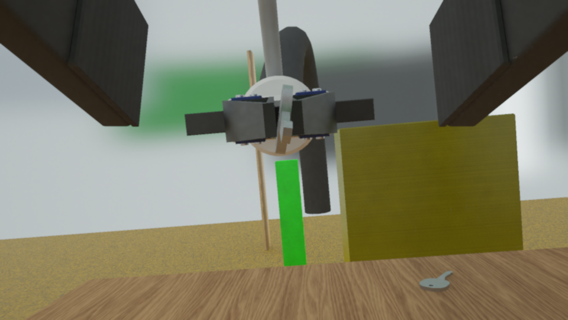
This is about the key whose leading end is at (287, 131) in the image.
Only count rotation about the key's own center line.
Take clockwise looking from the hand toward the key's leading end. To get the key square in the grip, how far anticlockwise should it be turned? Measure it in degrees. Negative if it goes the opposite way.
-12

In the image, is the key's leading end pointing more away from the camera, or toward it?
toward

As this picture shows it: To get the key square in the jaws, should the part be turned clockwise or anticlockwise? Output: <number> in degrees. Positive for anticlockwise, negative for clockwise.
12
